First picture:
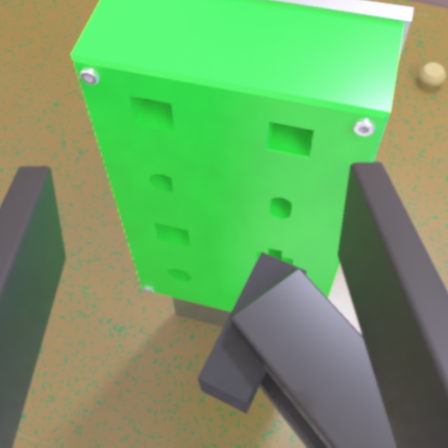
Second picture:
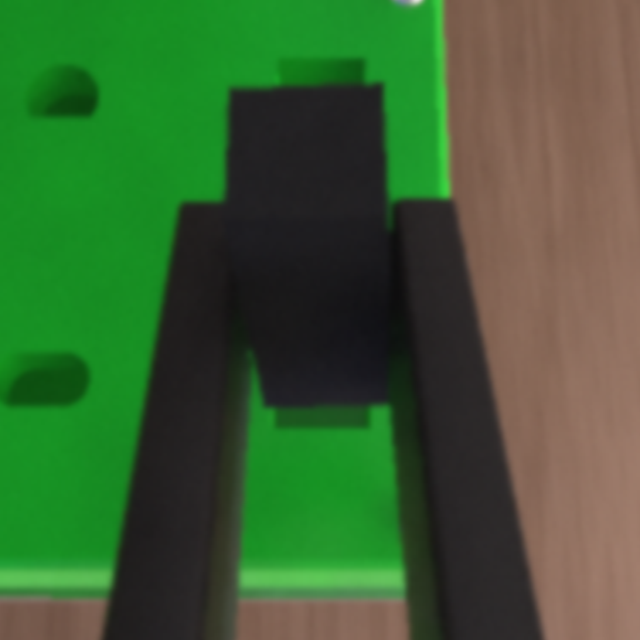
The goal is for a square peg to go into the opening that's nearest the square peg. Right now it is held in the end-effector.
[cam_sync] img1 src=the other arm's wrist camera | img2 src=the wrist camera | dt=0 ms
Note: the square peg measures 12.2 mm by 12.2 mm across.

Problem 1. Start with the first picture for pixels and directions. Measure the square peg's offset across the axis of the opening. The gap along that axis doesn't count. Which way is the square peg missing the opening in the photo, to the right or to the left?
It's missing it to the right.
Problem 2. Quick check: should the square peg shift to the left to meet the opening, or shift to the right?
It should shift to the left.
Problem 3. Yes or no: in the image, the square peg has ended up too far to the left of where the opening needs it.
No
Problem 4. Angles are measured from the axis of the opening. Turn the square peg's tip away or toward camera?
away
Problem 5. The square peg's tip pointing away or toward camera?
toward
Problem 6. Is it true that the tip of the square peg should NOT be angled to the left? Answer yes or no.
no
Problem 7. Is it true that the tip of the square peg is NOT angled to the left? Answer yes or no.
yes
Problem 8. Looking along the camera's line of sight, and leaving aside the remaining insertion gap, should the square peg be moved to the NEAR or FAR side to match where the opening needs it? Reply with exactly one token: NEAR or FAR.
FAR
